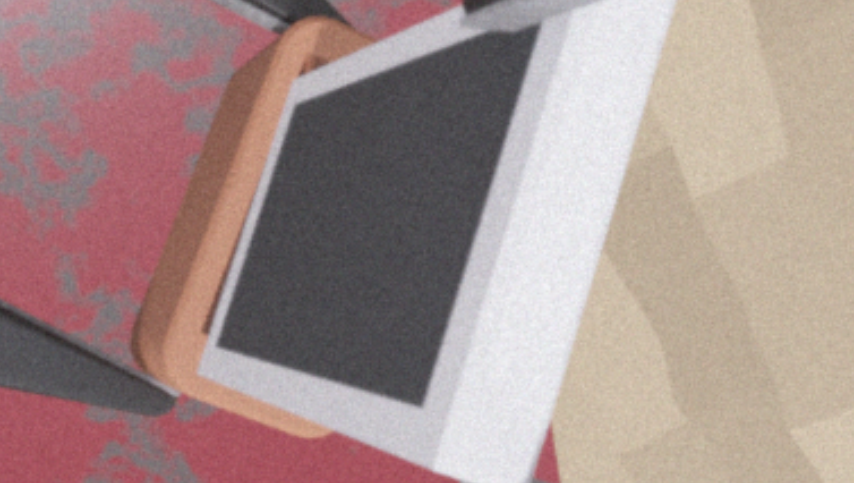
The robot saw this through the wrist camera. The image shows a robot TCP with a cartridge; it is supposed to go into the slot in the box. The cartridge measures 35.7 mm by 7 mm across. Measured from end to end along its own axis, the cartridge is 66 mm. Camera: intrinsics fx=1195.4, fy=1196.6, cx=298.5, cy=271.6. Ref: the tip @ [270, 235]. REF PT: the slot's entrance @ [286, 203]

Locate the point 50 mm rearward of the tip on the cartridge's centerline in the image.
[460, 225]

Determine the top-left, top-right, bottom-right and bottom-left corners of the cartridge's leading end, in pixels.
[295, 92], [333, 107], [245, 380], [205, 367]

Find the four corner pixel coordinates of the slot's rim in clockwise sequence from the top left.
[307, 51], [368, 79], [264, 357], [200, 332]

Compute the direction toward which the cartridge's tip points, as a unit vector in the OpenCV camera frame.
[-0.31, -0.01, 0.95]

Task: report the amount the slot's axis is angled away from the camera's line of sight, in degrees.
16°

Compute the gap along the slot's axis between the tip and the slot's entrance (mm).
7.5 mm

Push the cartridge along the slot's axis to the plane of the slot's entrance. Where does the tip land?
[255, 238]

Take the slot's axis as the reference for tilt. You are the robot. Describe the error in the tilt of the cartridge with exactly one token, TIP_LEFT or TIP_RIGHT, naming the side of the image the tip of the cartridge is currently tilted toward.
TIP_LEFT

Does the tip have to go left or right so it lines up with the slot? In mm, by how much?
Right, 4.0 mm

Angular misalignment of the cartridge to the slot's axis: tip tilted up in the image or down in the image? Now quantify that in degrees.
Up, 2°

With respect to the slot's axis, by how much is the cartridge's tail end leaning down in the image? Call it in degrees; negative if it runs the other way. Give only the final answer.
2

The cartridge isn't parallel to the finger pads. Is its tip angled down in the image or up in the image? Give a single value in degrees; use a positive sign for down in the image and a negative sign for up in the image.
0

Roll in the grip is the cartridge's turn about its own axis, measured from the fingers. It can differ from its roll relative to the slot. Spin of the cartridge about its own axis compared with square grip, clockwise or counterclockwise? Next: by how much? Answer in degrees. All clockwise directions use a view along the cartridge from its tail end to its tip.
Clockwise, 19°

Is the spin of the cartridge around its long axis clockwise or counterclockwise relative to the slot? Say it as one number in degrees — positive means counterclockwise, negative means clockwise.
3

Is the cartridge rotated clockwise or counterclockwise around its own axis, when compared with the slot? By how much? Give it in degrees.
Counterclockwise, 3°

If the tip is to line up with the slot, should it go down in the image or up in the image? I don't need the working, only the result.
Up

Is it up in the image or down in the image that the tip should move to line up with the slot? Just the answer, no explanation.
Up
